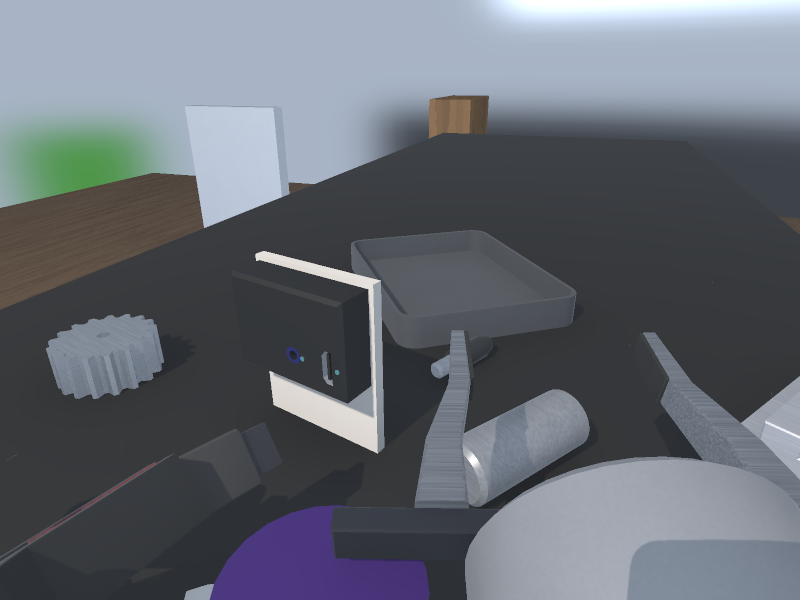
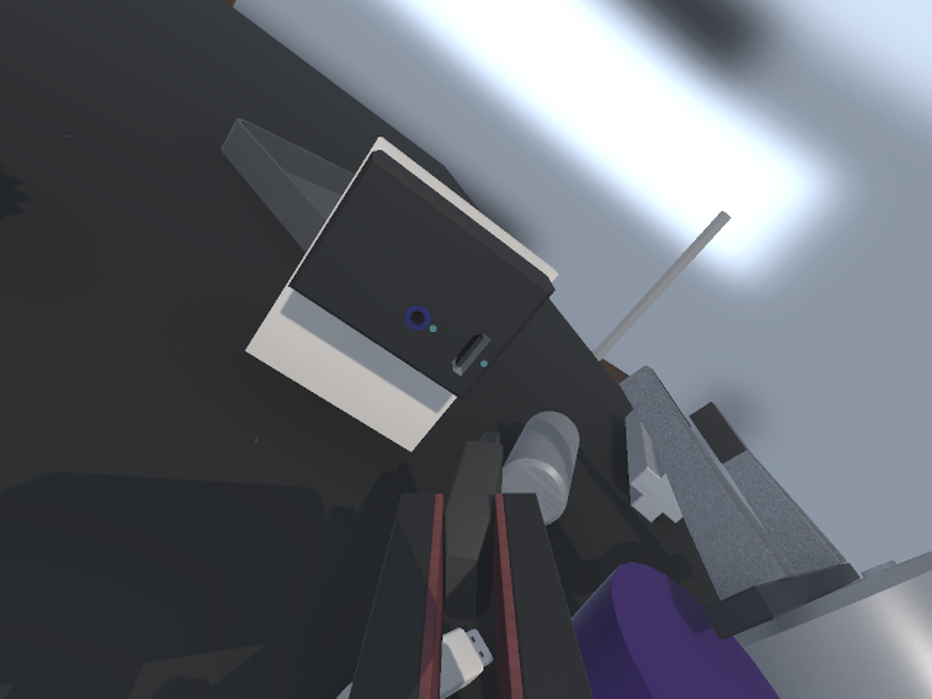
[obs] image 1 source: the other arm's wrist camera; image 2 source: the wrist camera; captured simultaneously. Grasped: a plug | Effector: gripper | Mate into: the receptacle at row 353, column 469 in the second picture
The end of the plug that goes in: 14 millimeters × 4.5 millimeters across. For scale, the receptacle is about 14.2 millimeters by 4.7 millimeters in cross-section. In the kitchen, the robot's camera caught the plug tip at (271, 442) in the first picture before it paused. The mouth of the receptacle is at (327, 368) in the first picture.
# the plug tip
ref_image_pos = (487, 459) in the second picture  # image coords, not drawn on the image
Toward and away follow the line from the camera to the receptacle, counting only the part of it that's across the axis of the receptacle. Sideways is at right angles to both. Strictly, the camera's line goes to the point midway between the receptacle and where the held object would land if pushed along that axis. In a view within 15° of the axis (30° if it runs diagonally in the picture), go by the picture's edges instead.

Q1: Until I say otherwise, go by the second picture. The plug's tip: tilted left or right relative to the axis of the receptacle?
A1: right
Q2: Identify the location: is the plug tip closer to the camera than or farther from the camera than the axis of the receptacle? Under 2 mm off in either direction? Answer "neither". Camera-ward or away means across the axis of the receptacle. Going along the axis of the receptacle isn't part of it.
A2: farther
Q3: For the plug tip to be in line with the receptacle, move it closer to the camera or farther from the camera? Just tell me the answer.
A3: closer
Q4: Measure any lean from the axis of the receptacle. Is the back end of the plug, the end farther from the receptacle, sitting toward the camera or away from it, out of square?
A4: Toward the camera
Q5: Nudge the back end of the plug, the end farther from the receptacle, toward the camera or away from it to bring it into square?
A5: Away from it
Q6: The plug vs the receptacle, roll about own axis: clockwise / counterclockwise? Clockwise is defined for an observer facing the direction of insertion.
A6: counterclockwise
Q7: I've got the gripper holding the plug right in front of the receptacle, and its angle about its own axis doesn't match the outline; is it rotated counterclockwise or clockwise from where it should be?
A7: It's rotated 36.6° counterclockwise from where it should be.
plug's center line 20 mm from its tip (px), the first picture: (212, 474)
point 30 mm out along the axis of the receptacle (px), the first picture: (267, 407)
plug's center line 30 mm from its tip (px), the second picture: (469, 546)
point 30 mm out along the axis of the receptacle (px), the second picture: (470, 404)
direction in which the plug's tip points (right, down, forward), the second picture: [0.14, -0.28, 0.95]
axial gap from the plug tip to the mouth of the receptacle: 37.3 mm
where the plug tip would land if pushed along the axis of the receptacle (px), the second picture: (482, 384)
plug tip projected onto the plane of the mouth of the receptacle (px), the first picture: (346, 388)
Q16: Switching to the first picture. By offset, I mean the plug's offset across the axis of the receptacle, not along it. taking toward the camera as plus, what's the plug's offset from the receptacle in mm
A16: +2.8 mm
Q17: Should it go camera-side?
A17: No.
